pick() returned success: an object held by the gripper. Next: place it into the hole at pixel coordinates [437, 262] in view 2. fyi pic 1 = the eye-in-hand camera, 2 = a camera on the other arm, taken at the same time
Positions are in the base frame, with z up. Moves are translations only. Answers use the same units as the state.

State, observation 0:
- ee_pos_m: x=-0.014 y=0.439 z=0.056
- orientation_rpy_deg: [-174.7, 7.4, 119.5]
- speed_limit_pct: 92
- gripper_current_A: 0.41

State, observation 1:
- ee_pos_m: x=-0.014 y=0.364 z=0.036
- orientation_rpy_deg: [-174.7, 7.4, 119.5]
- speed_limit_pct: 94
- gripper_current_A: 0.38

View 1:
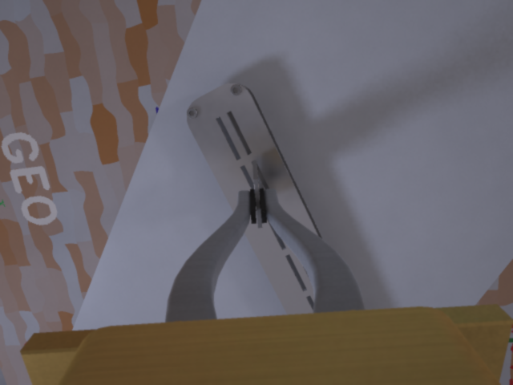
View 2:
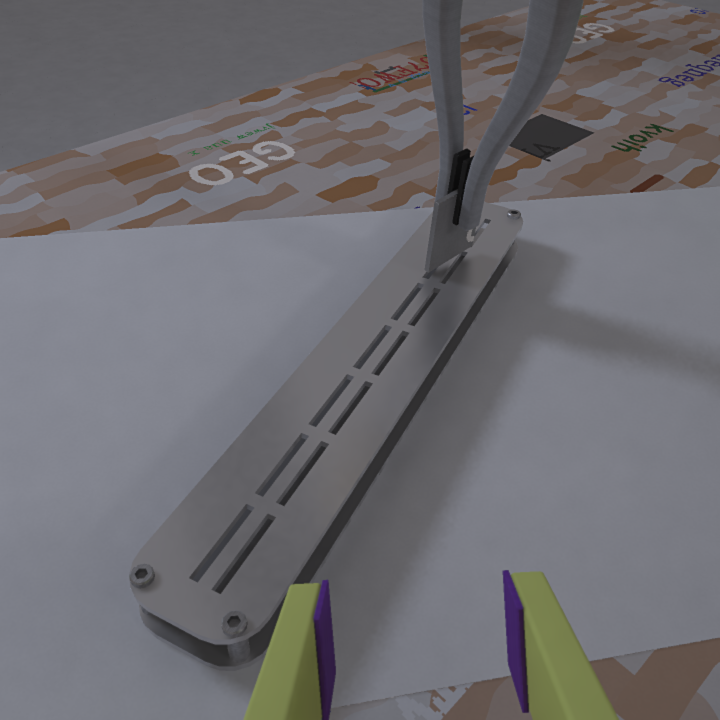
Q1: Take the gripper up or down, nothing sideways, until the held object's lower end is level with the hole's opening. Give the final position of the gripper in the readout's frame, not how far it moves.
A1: x=-0.014 y=0.364 z=0.034

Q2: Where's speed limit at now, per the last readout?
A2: 94%

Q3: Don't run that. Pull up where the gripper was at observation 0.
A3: x=-0.014 y=0.439 z=0.056
